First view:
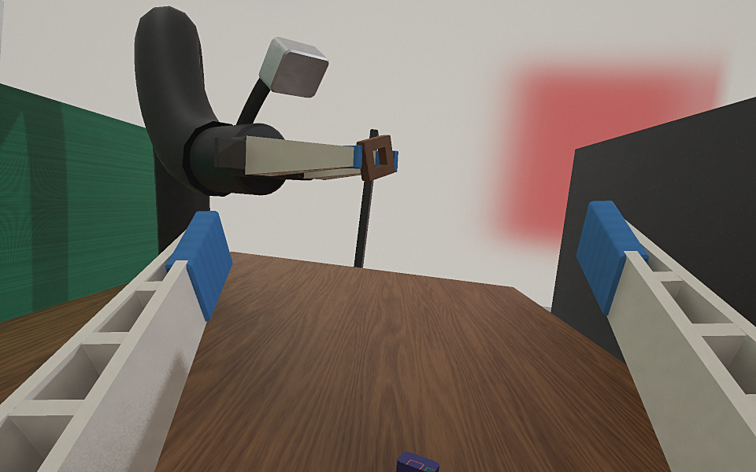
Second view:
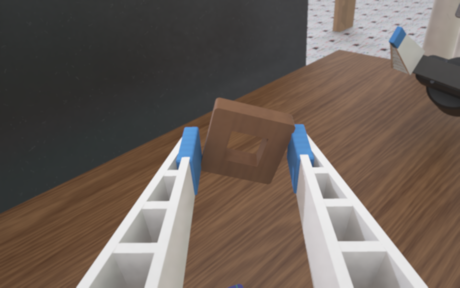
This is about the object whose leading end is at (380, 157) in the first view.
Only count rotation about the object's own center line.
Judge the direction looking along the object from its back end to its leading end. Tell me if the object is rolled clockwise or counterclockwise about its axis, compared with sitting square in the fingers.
clockwise

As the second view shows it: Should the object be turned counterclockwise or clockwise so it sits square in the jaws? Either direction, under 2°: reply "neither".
counterclockwise
